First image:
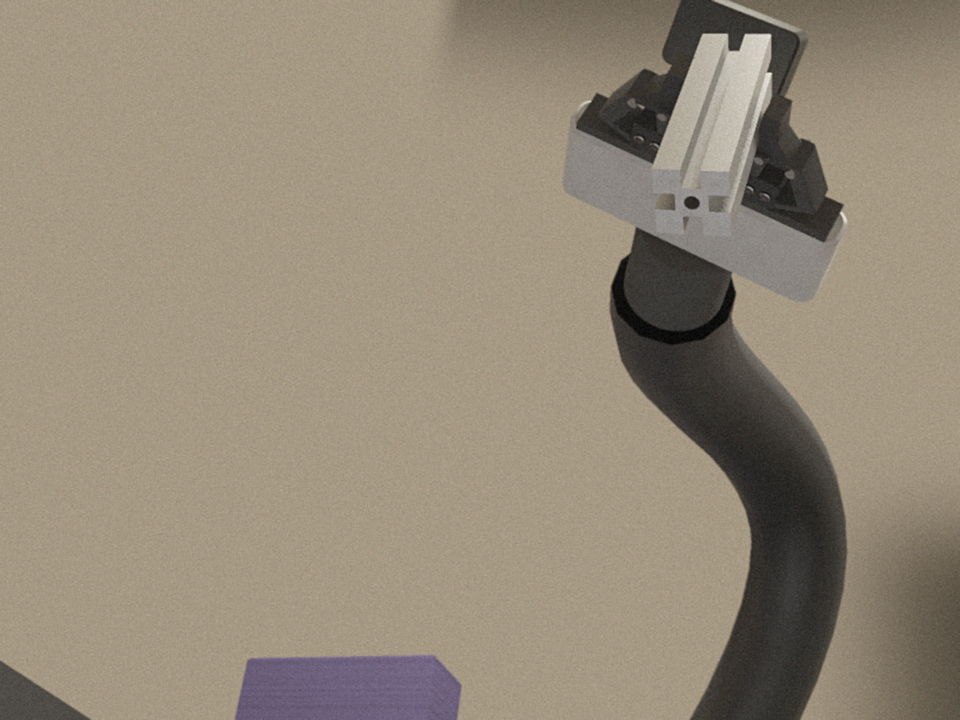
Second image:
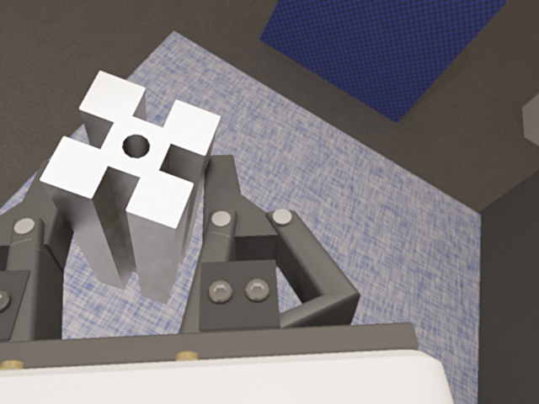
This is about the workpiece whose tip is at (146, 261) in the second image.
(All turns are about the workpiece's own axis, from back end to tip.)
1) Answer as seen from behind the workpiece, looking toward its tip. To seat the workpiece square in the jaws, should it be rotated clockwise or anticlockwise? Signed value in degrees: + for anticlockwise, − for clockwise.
20
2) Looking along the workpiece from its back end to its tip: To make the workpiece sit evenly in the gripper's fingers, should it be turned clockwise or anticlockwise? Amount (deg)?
20° anticlockwise
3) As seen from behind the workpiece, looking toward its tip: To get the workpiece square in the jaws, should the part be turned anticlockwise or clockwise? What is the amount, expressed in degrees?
20° anticlockwise
